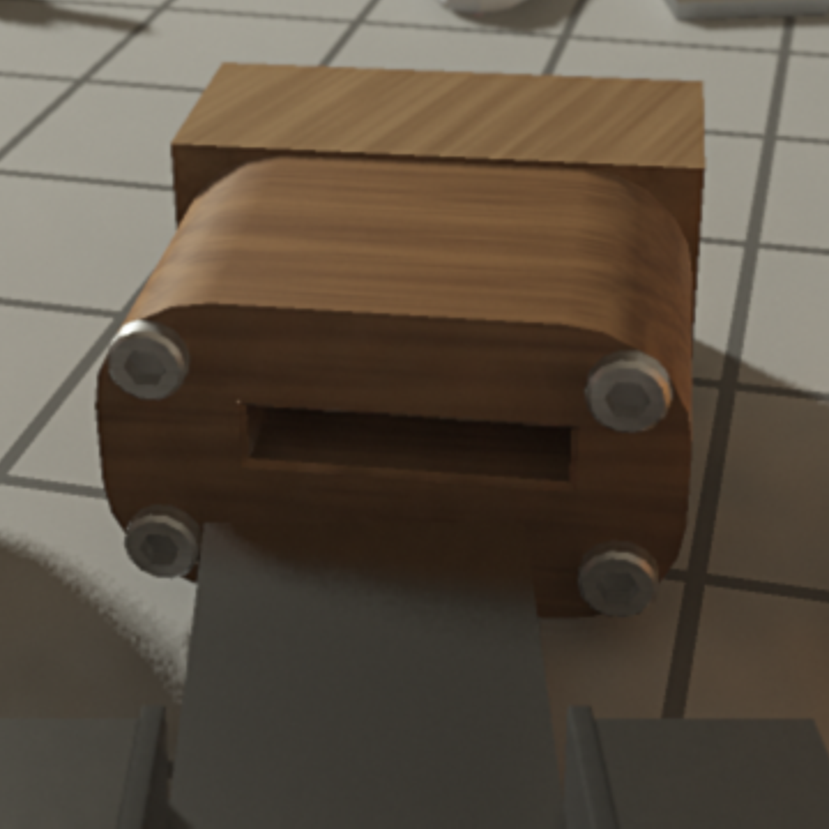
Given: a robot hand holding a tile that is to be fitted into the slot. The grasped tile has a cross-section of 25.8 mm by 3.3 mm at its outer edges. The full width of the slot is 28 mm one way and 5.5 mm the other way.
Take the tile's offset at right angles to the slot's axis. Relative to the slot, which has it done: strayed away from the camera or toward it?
away
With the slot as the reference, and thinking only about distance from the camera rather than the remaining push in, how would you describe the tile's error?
Further from the camera than the target
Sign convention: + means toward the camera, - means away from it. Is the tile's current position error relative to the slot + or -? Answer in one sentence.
The error is -.
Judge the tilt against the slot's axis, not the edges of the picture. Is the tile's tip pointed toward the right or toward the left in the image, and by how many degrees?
Toward the left, 9°
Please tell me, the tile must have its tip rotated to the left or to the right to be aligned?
To the right.
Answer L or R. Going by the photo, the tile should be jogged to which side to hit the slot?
R
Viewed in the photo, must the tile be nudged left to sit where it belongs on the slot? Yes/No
No
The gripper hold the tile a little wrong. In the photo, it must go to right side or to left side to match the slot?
Right side
